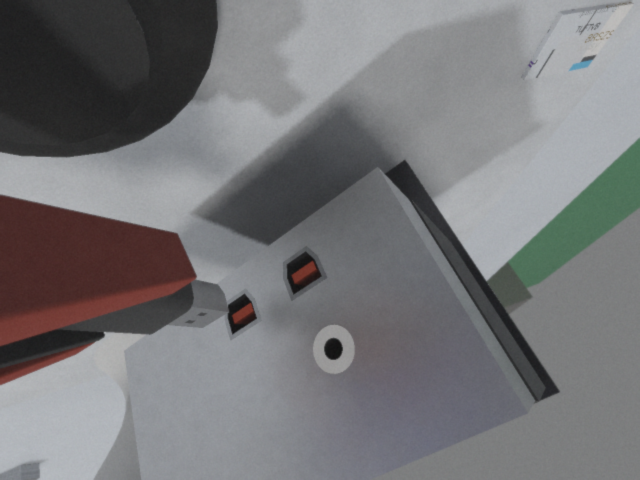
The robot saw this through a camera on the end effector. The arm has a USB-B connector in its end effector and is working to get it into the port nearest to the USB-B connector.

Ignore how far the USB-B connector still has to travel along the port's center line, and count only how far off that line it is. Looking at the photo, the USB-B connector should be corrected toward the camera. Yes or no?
No

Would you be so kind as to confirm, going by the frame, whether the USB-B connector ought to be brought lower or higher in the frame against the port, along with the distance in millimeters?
Lower, 0.8 mm
